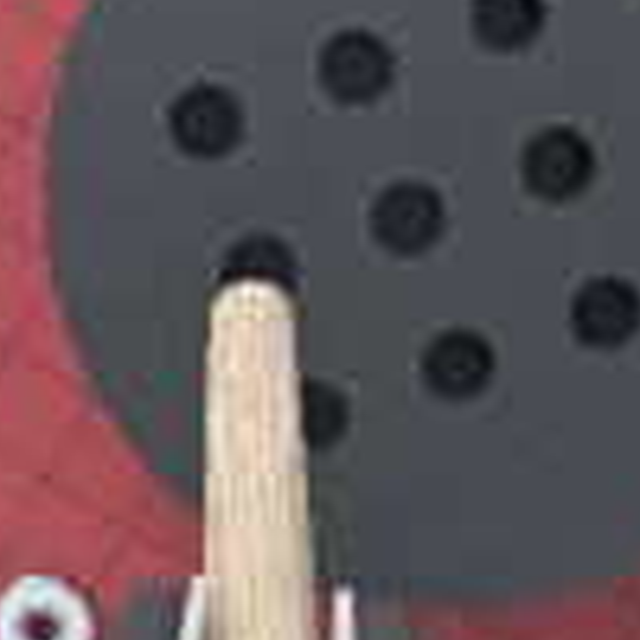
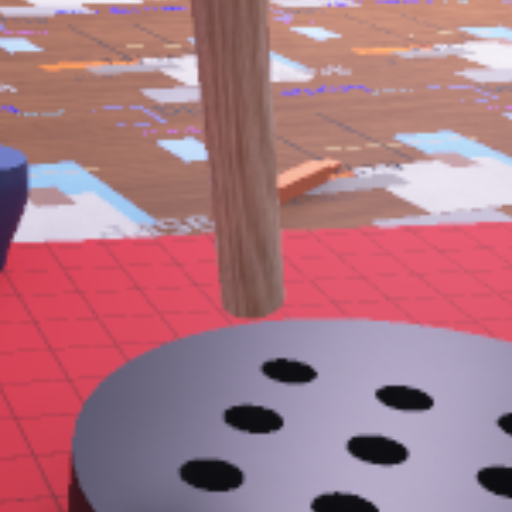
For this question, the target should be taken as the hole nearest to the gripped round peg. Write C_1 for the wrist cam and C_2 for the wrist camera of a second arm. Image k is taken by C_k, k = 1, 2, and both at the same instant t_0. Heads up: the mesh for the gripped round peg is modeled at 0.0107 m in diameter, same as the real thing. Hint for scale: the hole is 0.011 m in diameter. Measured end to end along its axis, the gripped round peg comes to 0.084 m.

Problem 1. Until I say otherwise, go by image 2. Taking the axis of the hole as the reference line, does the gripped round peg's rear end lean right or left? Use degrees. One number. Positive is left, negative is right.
+9
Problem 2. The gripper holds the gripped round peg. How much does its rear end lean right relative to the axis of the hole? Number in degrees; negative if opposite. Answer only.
-9
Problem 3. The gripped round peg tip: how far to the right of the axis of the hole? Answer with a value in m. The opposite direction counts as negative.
-0.0028
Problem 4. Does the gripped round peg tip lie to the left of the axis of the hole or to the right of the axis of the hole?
Left
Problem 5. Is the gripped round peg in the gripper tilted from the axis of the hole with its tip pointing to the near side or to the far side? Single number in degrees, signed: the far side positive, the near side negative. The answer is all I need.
+18
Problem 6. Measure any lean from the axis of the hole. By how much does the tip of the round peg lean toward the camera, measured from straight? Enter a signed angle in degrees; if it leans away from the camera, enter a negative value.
-18°
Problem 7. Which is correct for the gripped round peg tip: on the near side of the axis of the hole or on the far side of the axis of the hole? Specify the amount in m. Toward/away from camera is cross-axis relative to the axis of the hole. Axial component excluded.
Near side, 0.0031 m
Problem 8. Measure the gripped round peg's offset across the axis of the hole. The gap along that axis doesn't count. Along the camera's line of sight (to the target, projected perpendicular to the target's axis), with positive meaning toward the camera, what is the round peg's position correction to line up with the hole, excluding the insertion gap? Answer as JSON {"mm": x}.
{"mm": -3.1}
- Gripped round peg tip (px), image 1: (251, 319)
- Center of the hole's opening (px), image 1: (259, 270)
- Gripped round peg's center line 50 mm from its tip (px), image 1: (257, 544)
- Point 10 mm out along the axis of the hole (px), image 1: (258, 277)
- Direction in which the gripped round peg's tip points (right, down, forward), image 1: [-0.02, -0.45, 0.89]
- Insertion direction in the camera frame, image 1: [0.02, -0.12, 0.99]
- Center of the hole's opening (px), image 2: (253, 419)
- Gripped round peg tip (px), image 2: (252, 298)
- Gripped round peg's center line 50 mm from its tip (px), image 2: (230, 26)
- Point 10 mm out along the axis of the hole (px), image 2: (259, 368)
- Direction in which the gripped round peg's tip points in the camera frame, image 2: [0.14, 0.69, 0.71]
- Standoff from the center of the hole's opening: 0.0242 m
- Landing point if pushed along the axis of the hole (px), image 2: (236, 425)
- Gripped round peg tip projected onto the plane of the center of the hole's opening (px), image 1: (255, 298)
